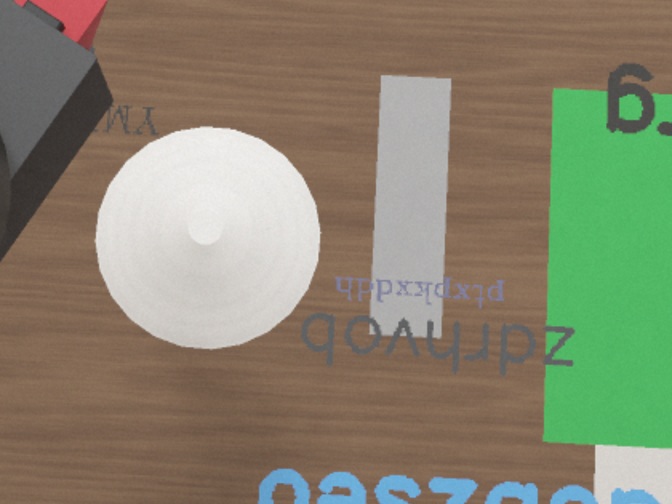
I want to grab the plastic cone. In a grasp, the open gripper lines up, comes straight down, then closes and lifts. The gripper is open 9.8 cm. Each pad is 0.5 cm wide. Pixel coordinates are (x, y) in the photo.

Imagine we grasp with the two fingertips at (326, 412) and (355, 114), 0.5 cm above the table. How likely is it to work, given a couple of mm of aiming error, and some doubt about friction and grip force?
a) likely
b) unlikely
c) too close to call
b
